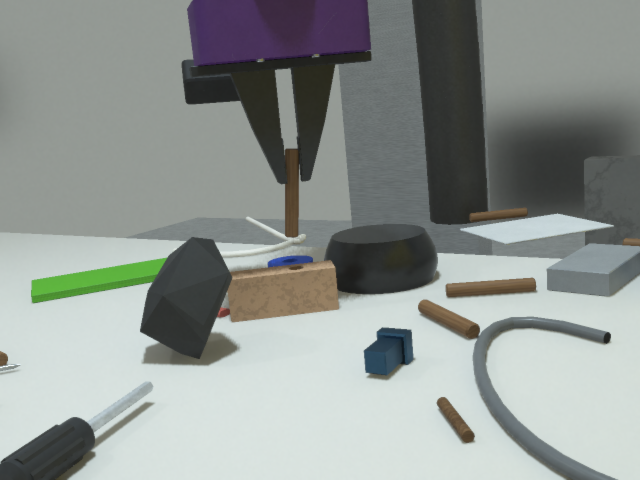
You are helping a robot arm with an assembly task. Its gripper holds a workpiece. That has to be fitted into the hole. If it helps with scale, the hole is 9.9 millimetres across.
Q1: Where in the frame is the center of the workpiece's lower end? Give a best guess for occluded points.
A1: (291, 236)
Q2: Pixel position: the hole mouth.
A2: (296, 268)
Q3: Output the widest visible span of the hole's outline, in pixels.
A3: 15
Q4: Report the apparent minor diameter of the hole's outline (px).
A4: 3
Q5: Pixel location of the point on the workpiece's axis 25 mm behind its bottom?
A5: (291, 198)
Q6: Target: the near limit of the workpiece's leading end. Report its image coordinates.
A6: (291, 237)
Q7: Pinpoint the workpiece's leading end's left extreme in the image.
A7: (286, 236)
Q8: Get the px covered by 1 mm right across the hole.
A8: 1.5
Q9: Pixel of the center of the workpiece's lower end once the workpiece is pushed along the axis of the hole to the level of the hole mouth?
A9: (294, 268)
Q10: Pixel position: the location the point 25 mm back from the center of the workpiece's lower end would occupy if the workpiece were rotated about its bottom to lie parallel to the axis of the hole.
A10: (287, 199)
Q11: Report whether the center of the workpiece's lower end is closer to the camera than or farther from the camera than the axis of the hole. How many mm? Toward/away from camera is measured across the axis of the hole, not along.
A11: Hard to tell from this view: probably between 8.0 mm closer and 4.0 mm farther. A closer look or another angle would help.
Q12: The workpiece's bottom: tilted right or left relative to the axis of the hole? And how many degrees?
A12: 6 deg left
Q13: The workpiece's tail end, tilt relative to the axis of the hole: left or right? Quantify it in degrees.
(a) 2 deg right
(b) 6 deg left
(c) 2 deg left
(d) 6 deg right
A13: d
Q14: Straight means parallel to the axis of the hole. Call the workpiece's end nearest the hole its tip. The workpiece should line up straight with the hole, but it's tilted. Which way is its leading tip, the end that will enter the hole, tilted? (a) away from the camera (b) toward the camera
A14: b
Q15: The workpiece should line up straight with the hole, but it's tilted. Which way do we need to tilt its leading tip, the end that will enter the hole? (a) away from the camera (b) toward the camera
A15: a
